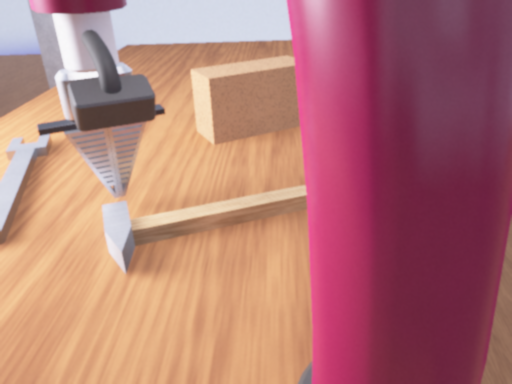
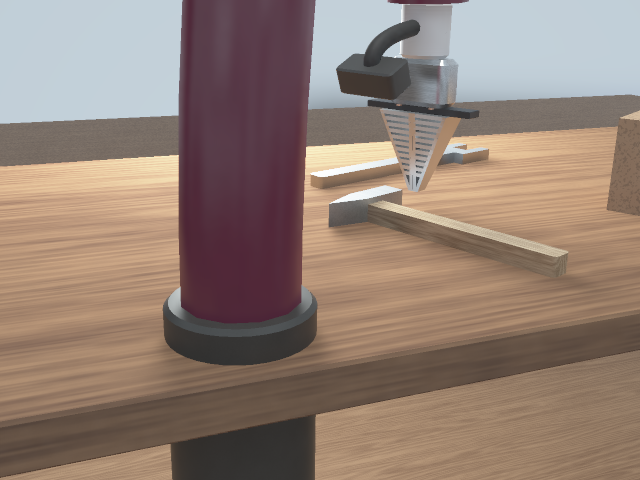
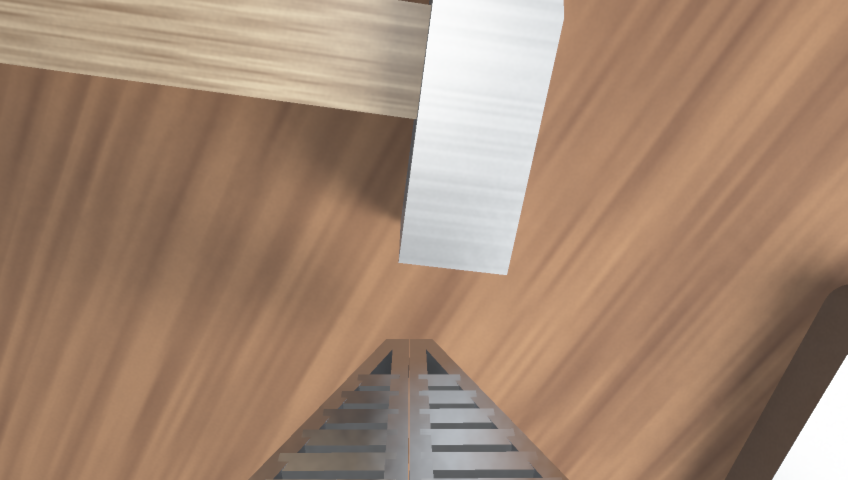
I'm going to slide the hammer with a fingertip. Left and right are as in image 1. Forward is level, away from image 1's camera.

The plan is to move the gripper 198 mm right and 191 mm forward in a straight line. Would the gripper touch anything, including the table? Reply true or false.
false
